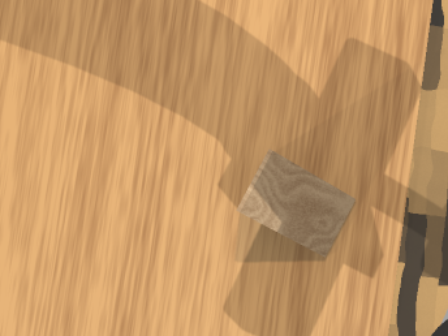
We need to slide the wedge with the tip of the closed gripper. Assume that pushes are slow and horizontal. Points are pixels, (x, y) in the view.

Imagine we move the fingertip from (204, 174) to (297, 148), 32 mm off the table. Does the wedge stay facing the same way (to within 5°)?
No.
